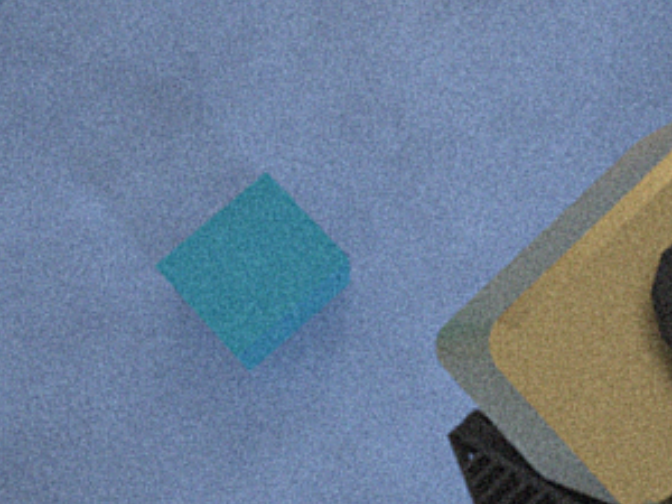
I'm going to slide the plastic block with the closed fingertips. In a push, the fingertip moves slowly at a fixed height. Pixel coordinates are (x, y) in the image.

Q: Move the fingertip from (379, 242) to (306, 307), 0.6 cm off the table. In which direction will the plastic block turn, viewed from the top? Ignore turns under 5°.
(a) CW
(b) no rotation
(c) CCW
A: a
